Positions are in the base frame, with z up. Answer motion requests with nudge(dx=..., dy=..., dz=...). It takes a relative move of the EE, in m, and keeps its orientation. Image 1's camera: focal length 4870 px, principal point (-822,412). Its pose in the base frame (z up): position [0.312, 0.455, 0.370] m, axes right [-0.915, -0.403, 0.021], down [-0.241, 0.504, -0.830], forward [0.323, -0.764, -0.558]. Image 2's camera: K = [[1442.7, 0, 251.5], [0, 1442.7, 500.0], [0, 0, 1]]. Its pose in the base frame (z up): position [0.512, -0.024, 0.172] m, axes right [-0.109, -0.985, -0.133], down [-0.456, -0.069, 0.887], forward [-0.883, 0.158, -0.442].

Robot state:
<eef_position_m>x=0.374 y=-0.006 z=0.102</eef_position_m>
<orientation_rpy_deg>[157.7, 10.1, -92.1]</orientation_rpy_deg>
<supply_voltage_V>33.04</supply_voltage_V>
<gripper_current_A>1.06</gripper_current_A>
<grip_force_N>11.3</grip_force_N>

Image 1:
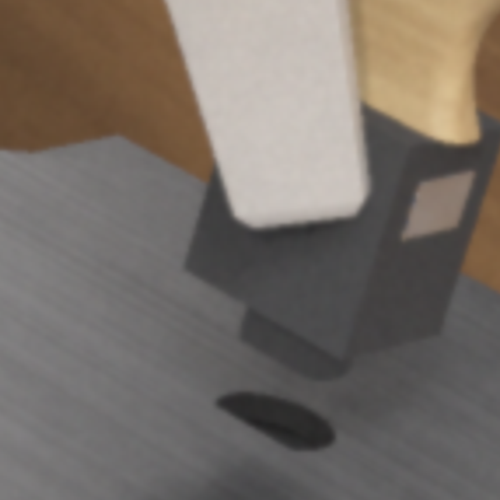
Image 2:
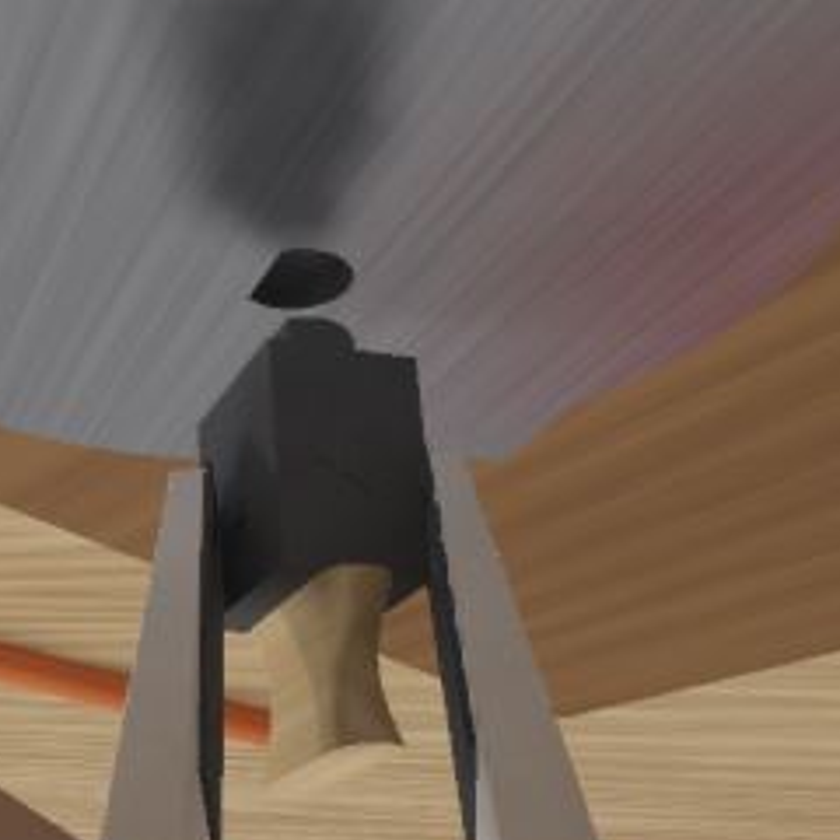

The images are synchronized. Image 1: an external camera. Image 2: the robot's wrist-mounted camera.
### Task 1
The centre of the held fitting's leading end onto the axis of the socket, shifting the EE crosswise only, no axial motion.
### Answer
nudge(dx=0.000, dy=0.000, dz=0.000)
